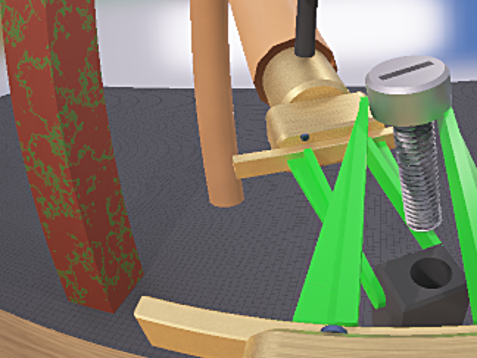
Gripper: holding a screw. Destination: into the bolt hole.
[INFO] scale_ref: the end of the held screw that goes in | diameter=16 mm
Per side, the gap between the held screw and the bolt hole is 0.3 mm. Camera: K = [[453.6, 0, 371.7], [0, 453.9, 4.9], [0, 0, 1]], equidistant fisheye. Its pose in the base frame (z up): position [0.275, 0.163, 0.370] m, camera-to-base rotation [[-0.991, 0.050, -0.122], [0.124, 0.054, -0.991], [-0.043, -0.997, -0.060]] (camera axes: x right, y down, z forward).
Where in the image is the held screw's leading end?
x=423, y=220
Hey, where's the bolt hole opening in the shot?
x=431, y=272
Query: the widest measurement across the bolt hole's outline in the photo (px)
42
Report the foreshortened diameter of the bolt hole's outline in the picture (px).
31
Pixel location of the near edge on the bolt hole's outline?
x=428, y=288
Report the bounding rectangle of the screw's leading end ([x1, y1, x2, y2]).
[407, 209, 440, 232]
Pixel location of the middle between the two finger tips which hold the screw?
x=403, y=105
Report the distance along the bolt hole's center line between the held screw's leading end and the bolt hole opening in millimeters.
2.6 mm
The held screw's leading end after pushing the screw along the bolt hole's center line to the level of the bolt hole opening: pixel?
x=423, y=224
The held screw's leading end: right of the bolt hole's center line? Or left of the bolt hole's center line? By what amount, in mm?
6.2 mm left
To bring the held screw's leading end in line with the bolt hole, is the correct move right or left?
right
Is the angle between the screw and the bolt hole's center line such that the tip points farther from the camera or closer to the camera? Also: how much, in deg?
0.0°
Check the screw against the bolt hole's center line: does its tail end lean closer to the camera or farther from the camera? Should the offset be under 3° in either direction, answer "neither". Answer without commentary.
neither
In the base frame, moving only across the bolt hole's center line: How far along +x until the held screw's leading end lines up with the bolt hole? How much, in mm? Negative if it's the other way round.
3.0
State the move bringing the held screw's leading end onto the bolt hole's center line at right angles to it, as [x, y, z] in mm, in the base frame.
[3.0, 26.7, -6.7]
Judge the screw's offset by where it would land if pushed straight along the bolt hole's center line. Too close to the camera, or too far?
Too far.
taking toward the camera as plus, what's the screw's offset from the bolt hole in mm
-27.0 mm
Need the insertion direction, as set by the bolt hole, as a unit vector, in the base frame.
[0.04, -0.25, -0.97]
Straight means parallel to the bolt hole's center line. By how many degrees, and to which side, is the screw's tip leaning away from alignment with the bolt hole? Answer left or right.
9.6 degrees, right
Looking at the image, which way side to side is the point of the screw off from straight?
Right
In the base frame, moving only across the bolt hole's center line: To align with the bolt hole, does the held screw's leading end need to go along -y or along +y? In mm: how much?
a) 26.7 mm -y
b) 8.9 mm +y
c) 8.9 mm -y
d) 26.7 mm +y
d
